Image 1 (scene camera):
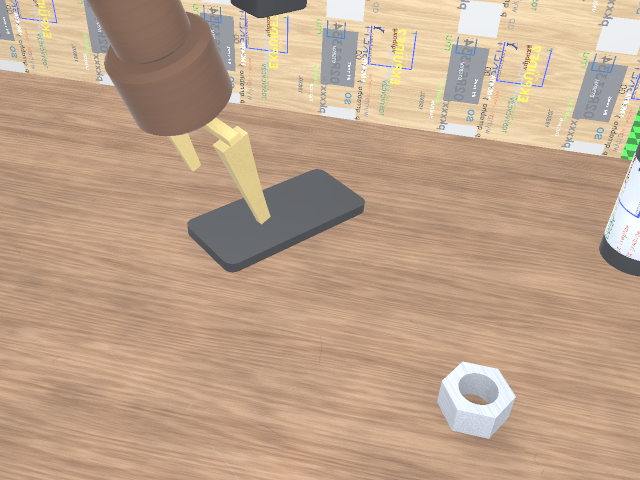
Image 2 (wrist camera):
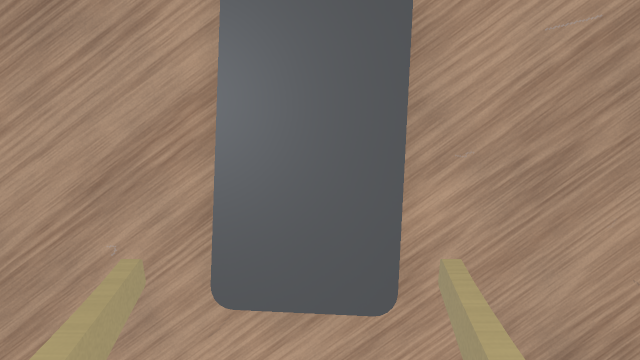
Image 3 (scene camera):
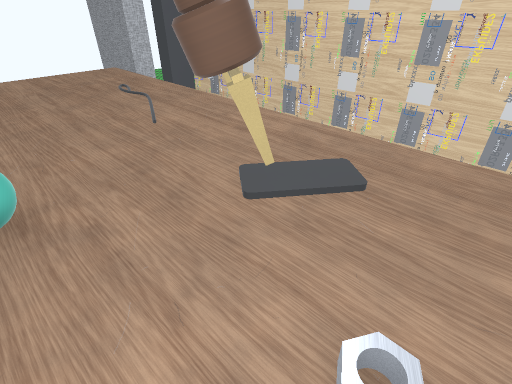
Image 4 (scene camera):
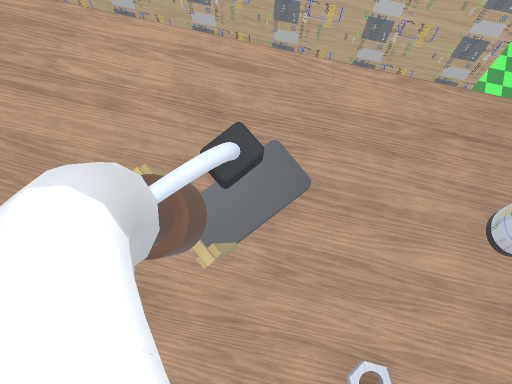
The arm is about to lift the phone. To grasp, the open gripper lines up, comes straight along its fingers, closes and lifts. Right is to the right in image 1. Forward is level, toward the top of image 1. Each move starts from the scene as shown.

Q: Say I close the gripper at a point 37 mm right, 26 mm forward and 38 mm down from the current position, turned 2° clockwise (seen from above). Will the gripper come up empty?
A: No

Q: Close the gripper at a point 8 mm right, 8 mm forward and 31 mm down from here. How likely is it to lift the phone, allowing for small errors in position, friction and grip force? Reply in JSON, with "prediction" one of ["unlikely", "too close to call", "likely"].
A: {"prediction": "unlikely"}

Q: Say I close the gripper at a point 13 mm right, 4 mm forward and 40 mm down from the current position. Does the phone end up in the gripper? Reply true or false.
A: true

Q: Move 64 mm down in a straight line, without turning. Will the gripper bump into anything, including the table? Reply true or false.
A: true

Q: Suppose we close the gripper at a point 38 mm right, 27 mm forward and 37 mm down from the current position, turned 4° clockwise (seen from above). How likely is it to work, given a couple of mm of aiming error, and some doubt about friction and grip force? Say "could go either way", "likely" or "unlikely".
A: could go either way

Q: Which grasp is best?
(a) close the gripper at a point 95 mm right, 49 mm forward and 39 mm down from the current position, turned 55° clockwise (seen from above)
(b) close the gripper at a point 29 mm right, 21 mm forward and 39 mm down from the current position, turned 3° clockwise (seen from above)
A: (b)

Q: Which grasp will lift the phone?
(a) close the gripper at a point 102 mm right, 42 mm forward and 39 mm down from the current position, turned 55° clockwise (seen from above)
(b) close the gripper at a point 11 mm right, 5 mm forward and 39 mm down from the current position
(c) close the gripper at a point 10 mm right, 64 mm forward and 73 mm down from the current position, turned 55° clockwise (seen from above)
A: (b)

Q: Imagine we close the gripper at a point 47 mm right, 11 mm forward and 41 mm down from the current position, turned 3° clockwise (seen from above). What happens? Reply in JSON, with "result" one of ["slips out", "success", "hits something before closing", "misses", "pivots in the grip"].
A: {"result": "hits something before closing"}

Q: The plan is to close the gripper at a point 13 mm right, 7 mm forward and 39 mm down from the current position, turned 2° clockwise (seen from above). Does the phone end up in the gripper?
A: Yes

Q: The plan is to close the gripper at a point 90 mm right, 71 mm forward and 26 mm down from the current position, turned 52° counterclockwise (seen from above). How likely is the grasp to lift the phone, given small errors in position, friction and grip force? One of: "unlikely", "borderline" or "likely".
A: unlikely

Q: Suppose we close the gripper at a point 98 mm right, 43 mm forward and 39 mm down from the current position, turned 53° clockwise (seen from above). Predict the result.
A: It slips out as the fingers close.

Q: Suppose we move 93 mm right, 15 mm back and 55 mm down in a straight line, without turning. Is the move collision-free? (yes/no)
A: no

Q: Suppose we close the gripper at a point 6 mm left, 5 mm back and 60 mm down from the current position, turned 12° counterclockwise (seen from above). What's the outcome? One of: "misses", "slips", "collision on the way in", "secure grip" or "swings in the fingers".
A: collision on the way in

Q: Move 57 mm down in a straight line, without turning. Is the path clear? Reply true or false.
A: false
